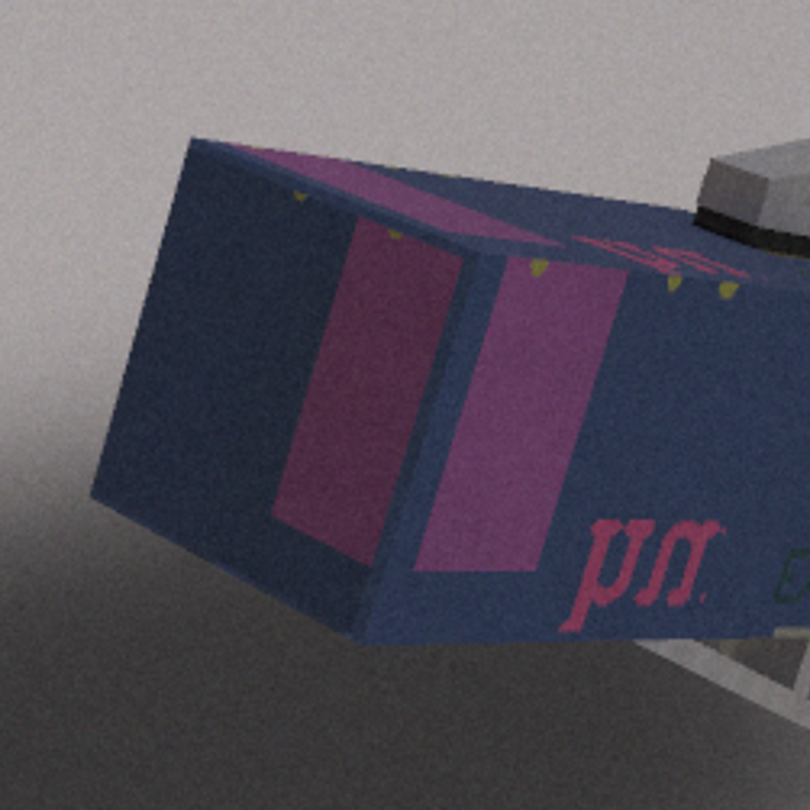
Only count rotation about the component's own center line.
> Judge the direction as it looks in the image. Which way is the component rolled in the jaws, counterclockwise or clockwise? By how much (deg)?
0.0°
